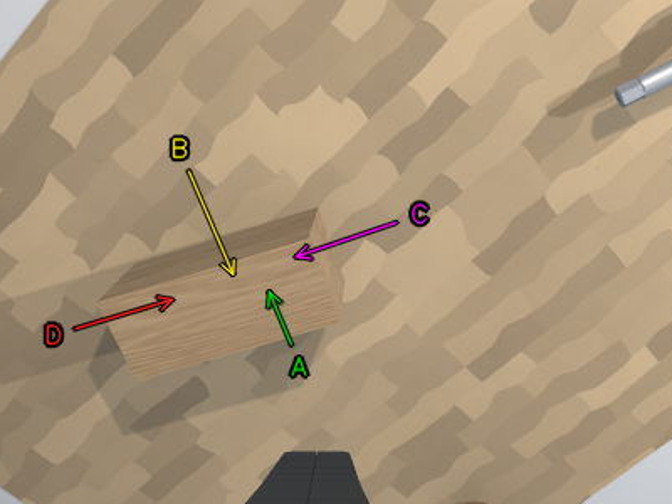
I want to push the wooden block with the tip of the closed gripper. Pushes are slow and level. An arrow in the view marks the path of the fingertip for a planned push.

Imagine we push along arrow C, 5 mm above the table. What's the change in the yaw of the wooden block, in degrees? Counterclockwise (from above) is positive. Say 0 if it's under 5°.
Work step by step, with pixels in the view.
The push goes from [396, 222] to [296, 256].
In the view, it goes mostly left.
The center of mass is at [230, 291]. Projected to the push's height, it's at [238, 276].
The push's line passes through the center of mass.
Pushing left, through the center of mass, slides it with almost no turn.
Answer: 0
